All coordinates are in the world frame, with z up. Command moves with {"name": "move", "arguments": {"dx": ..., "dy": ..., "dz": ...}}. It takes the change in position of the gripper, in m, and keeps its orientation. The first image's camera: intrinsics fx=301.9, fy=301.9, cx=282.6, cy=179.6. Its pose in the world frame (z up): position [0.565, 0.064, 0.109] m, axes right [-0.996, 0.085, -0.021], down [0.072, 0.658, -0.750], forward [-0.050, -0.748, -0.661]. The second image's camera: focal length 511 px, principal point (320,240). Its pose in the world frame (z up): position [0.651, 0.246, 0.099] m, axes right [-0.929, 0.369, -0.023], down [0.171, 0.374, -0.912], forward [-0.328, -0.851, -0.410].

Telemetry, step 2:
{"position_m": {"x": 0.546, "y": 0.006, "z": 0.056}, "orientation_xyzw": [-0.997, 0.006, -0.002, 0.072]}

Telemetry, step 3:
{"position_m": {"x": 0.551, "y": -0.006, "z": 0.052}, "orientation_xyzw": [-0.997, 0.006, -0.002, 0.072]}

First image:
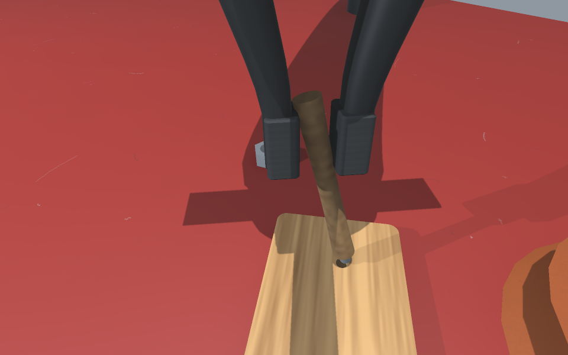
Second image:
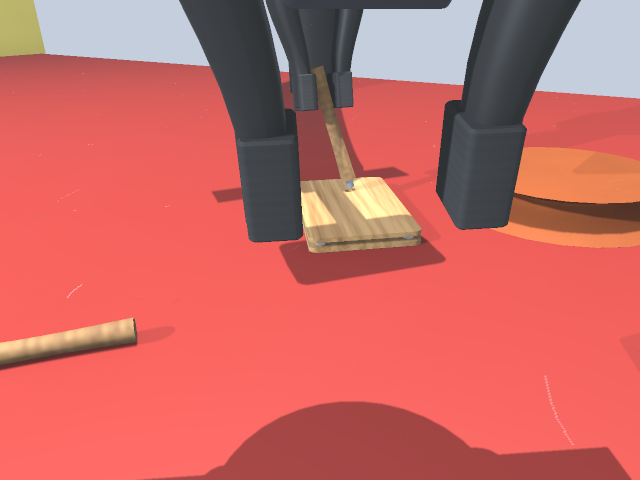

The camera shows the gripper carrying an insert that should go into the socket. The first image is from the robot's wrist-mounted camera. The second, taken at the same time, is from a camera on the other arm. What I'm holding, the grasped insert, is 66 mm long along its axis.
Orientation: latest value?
[-0.997, 0.006, -0.002, 0.072]
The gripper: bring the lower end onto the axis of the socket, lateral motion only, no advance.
{"name": "move", "arguments": {"dx": 0.001, "dy": 0.000, "dz": 0.000}}
